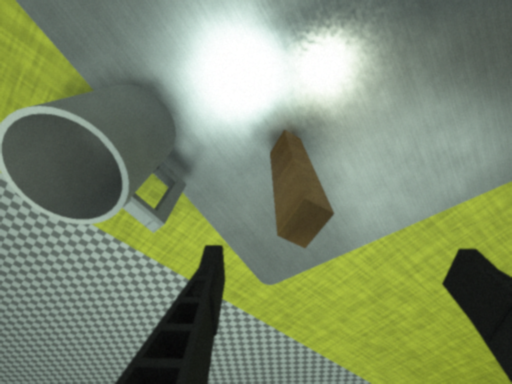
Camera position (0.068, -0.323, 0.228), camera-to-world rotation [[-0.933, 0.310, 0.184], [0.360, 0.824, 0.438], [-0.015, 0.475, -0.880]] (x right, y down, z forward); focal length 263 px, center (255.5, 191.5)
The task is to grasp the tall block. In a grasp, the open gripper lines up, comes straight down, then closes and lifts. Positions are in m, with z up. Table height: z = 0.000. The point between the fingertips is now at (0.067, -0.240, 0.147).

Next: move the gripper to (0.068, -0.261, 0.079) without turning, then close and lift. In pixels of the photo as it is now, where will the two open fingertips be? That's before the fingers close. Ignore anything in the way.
(222, 158) and (373, 160)

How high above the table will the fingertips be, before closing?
0.079 m

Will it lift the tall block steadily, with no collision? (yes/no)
yes

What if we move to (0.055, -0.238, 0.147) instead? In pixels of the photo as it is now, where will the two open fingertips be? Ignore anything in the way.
(253, 259) and (481, 262)

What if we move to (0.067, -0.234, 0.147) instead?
(230, 272) and (449, 276)

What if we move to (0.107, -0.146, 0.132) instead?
(231, 366) and (373, 369)

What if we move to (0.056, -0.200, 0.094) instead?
(275, 244) and (417, 246)

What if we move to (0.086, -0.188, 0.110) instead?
(238, 287) and (382, 289)

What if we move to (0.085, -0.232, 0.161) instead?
(187, 315) and (423, 319)

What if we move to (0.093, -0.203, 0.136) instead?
(210, 311) and (385, 314)

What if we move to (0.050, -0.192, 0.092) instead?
(288, 249) and (427, 251)
